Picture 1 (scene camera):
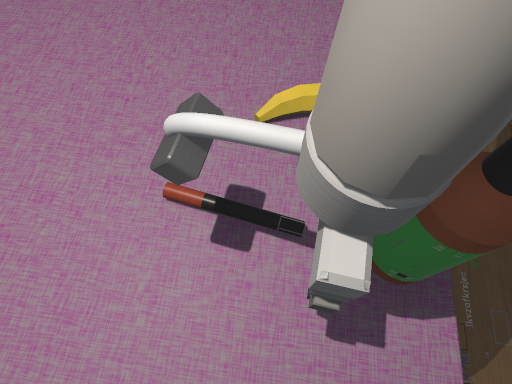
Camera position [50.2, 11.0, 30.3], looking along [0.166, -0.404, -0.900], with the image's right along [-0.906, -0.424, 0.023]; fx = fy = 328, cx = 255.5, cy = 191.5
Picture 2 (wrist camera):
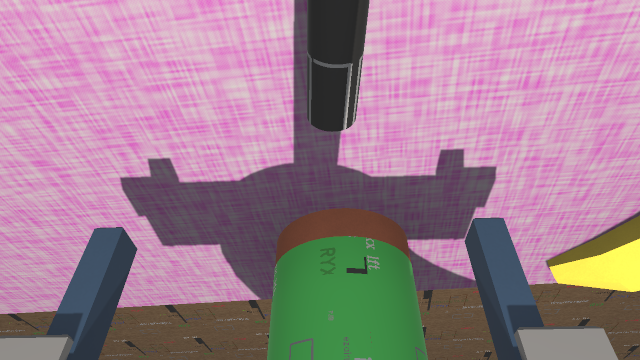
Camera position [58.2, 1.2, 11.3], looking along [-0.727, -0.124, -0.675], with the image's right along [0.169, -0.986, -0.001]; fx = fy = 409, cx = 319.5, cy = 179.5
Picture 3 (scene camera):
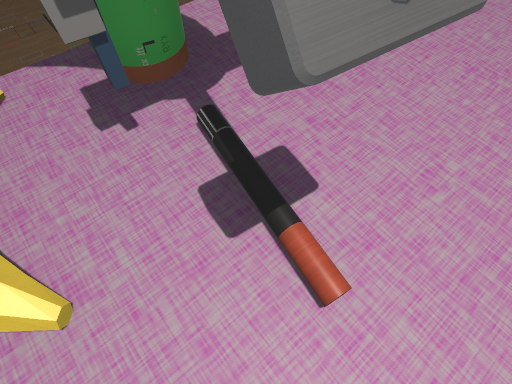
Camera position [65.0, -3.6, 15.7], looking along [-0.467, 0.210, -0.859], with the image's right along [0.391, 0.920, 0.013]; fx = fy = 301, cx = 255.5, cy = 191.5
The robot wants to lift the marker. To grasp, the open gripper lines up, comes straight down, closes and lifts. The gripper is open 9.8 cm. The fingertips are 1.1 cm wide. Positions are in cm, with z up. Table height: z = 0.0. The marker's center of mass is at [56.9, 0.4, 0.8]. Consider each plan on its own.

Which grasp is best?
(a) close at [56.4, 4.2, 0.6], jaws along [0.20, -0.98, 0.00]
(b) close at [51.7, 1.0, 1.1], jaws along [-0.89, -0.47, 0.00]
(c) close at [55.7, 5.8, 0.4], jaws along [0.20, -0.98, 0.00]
(a)

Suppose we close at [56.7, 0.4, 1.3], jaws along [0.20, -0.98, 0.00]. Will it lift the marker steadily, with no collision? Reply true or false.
false

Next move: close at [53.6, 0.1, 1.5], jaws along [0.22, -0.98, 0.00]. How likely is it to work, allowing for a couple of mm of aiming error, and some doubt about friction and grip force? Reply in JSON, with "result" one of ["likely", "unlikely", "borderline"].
{"result": "unlikely"}

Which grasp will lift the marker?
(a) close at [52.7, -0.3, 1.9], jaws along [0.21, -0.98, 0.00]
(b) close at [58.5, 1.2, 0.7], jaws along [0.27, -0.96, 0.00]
(b)

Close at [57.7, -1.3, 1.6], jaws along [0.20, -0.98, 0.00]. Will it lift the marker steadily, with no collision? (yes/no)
no

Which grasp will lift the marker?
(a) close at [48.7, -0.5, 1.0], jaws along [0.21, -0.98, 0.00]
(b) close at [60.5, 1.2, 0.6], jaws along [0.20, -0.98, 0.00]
(b)
